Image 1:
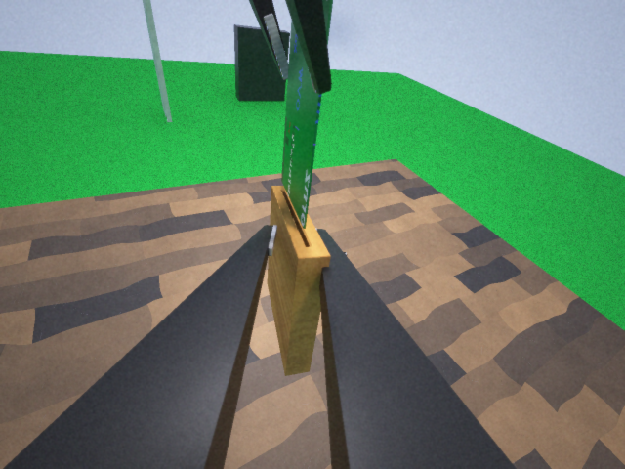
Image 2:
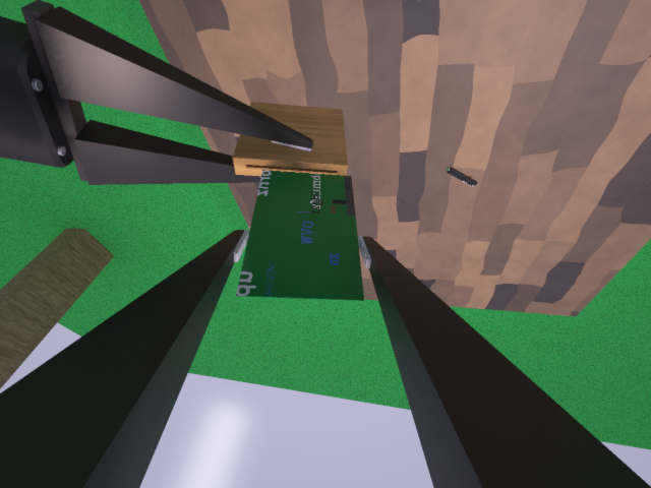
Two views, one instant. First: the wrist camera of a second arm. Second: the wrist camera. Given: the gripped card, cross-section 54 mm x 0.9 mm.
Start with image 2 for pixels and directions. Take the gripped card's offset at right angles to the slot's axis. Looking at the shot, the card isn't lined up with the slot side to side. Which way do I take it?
Left
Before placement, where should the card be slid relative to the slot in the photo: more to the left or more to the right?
It should be slid more to the left.
